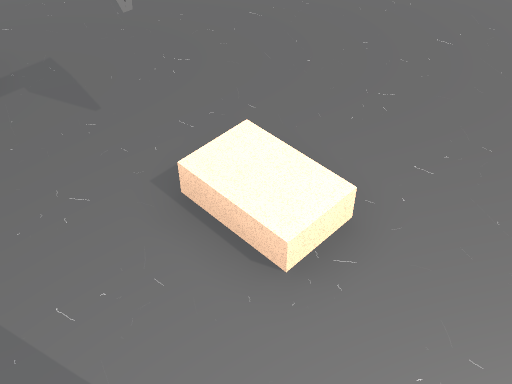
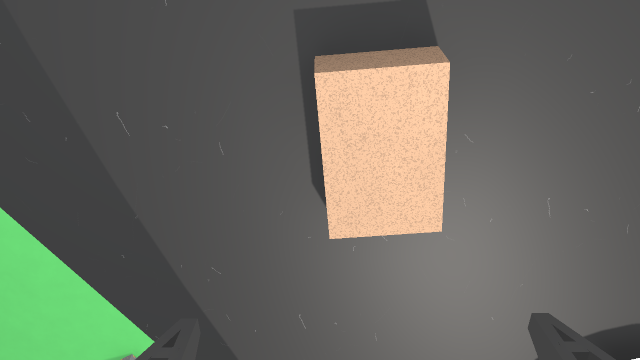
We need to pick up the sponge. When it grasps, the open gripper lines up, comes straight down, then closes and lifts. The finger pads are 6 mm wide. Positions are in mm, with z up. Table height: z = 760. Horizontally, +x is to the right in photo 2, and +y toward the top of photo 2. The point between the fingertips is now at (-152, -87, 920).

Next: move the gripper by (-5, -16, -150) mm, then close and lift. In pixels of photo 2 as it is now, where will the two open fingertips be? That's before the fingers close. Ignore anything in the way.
(249, 140) and (415, 137)

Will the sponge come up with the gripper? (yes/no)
no

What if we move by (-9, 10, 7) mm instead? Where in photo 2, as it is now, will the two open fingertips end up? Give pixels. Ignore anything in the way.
(152, 319) and (510, 313)

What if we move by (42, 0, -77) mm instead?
(339, 183) and (563, 179)
